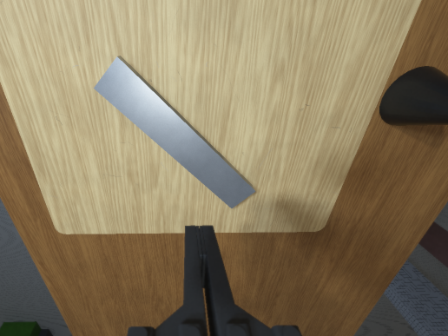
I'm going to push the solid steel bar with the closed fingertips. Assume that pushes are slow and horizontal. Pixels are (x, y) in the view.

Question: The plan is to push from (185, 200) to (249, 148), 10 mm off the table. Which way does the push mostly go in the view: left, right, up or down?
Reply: right

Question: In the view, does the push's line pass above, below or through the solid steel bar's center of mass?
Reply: Below it

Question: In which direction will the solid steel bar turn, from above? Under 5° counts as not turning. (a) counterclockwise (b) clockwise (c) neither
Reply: a
